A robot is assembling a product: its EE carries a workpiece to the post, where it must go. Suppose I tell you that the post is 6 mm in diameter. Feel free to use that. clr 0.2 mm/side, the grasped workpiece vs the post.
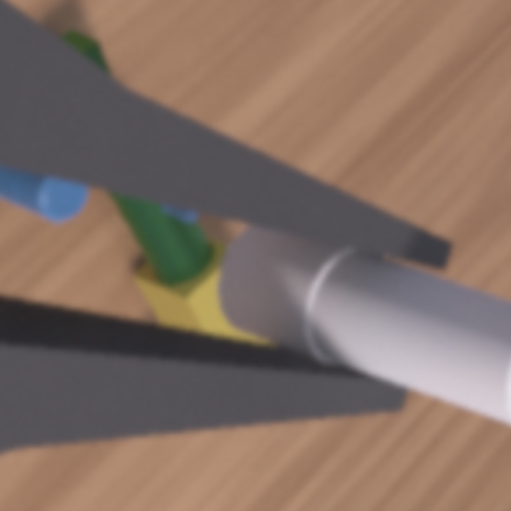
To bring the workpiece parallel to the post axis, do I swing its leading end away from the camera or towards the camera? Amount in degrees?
towards, 1°

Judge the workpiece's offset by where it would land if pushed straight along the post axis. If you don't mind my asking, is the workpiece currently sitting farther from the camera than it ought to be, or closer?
farther

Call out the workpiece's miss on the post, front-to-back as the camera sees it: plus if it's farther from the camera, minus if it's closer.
+4 mm

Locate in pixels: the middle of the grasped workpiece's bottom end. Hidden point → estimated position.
[260, 274]

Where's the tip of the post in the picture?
[68, 196]

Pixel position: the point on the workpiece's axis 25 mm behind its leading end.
[472, 348]

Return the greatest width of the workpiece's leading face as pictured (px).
121 px

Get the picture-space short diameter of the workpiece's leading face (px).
82 px

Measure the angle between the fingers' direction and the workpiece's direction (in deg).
90°

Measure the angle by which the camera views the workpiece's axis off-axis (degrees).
53°

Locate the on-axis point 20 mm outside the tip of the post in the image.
[229, 266]

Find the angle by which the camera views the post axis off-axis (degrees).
48°

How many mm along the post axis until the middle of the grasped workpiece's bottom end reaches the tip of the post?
21 mm

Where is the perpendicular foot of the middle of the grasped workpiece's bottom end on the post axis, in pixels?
[235, 268]

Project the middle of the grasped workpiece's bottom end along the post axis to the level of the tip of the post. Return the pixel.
[97, 203]
